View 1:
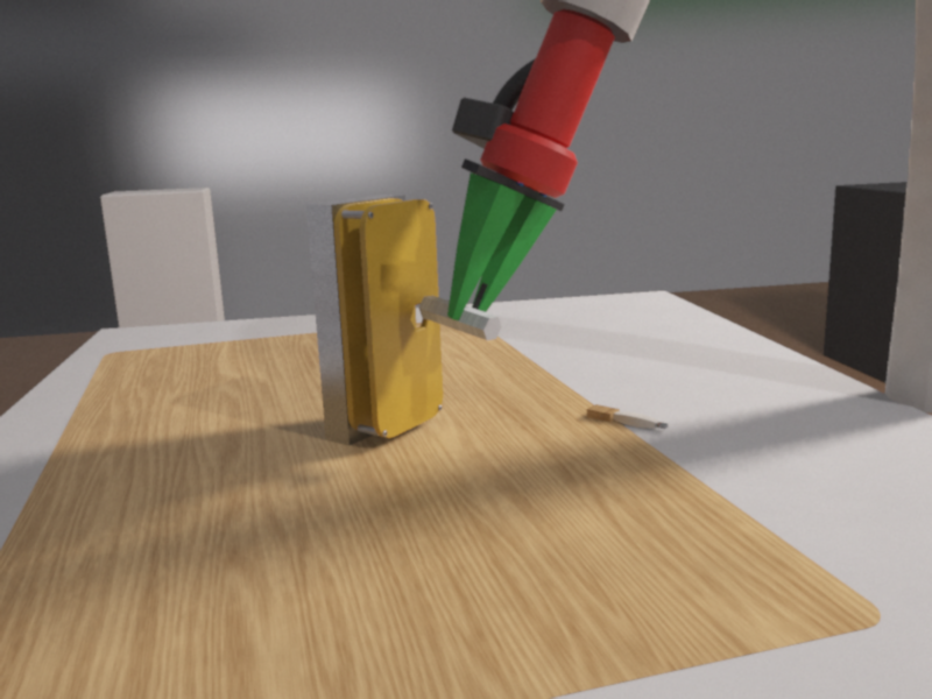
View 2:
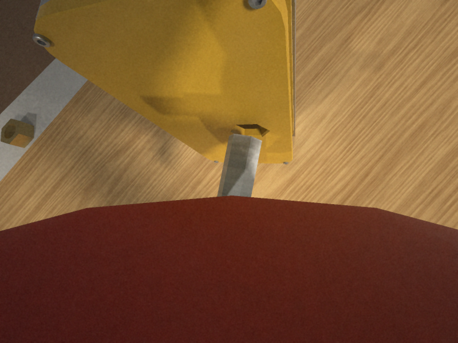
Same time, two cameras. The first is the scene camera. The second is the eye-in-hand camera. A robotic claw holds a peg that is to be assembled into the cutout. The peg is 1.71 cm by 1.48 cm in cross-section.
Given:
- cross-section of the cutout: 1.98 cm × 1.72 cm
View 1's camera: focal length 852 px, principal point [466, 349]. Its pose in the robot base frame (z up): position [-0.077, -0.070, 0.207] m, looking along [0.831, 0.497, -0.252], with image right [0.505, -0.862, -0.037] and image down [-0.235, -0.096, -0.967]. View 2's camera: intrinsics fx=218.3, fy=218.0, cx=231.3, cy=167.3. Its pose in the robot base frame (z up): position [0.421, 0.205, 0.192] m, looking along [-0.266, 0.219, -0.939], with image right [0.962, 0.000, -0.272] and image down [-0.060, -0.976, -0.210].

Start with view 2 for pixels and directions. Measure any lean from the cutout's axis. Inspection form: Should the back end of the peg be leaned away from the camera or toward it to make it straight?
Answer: The back end should be leaned 9° toward the camera.
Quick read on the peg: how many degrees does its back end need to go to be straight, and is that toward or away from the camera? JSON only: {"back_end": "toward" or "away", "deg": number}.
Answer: {"back_end": "toward", "deg": 9}
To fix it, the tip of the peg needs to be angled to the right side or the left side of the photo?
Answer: It needs to be angled to the left side.
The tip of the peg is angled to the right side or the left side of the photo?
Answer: It is angled to the right side.
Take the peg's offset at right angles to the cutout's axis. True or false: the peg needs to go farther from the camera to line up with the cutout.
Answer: True
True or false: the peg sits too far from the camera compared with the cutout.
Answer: False
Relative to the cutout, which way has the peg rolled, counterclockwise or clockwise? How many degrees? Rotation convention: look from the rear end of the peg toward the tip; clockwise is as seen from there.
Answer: 4° clockwise
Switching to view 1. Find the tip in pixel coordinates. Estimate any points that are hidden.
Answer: [427, 306]
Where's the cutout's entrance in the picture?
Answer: [420, 316]
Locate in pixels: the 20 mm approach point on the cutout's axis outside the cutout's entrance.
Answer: [443, 319]
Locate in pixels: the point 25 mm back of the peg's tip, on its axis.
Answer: [453, 315]
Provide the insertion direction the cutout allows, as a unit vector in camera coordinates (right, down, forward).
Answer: [-0.82, -0.12, 0.57]
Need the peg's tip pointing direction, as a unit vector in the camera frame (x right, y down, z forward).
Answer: [-0.72, -0.26, 0.64]
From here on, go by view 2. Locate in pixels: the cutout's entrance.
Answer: [249, 131]
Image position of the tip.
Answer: [245, 138]
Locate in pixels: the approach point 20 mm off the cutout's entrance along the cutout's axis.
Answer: [247, 167]
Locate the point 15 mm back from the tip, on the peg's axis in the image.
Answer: [239, 167]
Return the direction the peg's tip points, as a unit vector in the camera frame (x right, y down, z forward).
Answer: [0.19, -0.98, 0.04]
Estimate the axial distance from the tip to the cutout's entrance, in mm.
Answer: 6.7
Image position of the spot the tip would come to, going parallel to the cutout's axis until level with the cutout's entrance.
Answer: [246, 125]
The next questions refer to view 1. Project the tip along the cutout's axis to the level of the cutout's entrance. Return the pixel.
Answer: [419, 305]
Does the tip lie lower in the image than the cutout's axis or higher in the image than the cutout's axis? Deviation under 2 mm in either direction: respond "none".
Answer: Higher
